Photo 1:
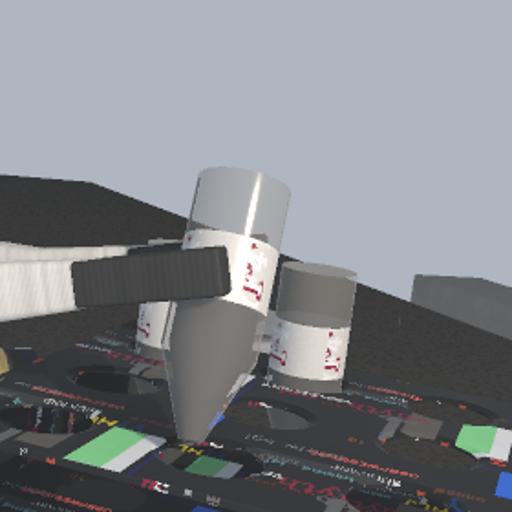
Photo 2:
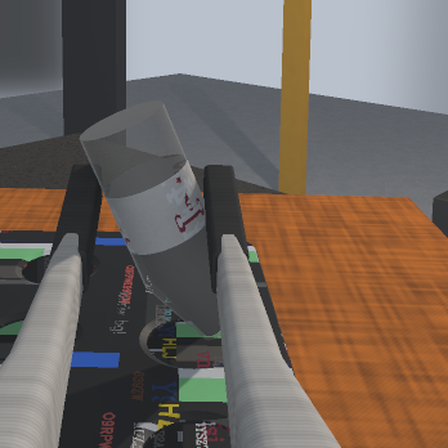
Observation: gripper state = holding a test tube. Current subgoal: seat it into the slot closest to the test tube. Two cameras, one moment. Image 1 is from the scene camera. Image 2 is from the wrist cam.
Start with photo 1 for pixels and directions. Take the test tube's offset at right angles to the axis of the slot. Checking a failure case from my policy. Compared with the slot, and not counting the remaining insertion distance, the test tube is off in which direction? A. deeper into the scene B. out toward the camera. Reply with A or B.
B

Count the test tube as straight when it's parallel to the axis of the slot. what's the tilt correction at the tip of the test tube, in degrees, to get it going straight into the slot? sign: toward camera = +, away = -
-22°

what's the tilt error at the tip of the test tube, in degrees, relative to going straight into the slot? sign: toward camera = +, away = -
+22°

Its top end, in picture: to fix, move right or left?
left

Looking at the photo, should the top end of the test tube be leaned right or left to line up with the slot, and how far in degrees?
Left, 5°

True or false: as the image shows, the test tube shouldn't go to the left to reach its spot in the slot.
True

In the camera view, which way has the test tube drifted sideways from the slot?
To the left
